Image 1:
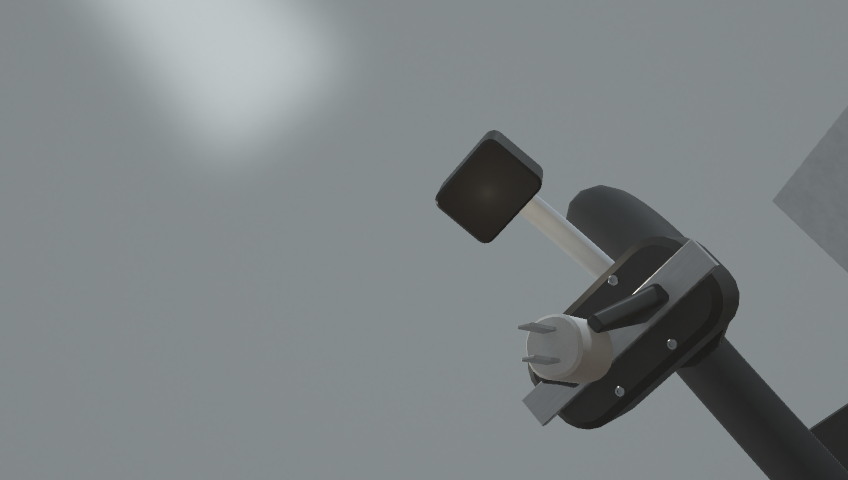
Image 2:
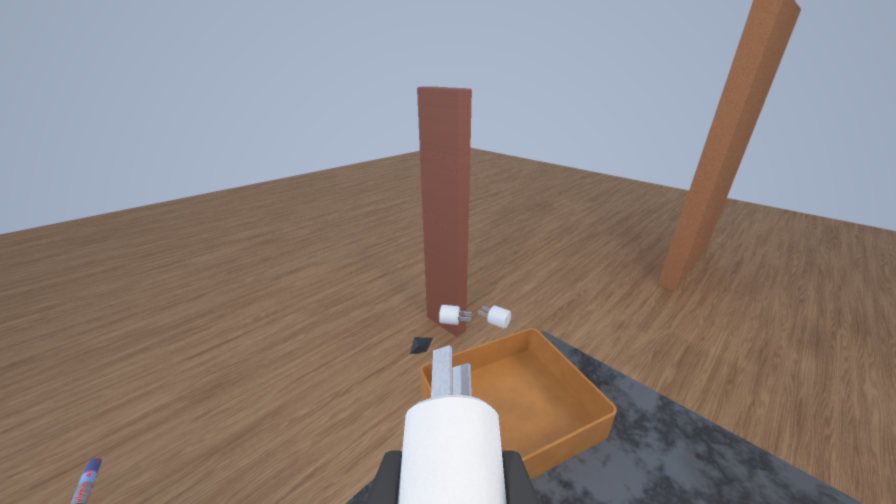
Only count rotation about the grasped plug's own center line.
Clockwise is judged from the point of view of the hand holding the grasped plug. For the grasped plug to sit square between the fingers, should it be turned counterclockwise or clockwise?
Clockwise

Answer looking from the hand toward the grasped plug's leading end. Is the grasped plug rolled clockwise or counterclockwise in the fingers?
Counterclockwise

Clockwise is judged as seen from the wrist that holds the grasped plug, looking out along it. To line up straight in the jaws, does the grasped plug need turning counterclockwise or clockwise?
Clockwise

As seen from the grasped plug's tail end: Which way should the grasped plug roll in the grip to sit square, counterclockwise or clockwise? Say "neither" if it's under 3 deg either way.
Clockwise

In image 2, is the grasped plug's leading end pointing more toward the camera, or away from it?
Away
